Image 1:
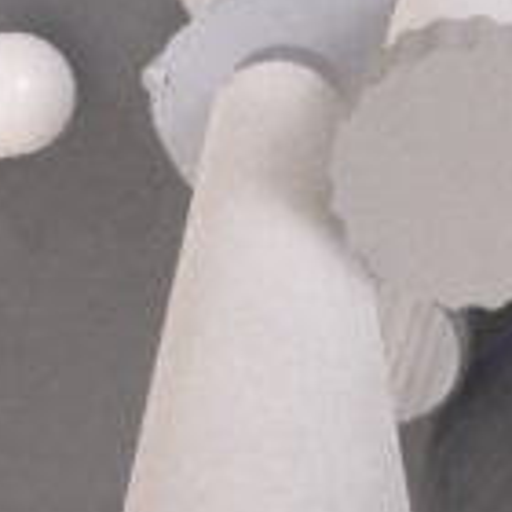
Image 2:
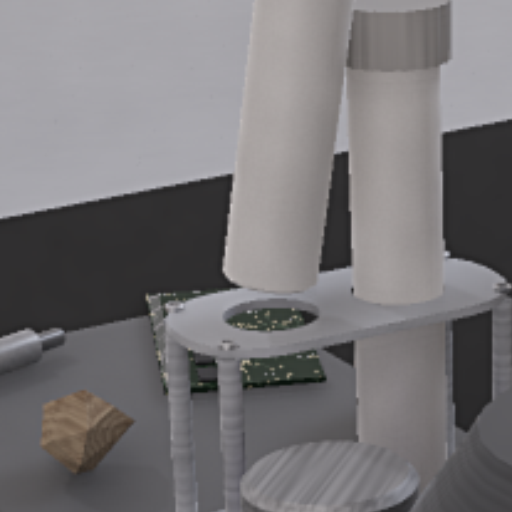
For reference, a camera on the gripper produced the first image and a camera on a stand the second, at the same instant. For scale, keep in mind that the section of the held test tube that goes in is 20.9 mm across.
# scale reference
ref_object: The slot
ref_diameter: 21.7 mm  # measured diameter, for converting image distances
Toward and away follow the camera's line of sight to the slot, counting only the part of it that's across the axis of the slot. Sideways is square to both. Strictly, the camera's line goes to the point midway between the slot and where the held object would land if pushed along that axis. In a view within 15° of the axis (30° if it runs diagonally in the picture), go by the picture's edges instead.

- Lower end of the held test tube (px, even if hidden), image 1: (277, 122)
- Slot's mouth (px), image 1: (286, 107)
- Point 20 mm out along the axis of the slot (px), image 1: (264, 150)
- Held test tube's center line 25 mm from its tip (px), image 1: (275, 186)
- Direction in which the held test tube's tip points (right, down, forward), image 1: [-0.01, -0.30, 0.95]
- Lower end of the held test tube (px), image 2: (269, 279)
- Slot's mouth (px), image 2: (271, 314)
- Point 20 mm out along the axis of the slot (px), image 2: (267, 228)
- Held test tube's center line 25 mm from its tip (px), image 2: (283, 170)
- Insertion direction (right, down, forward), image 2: [0.00, 0.94, 0.34]
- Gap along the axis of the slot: 8 mm
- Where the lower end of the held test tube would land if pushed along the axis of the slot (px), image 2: (271, 314)
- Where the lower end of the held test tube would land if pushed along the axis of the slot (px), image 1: (285, 106)
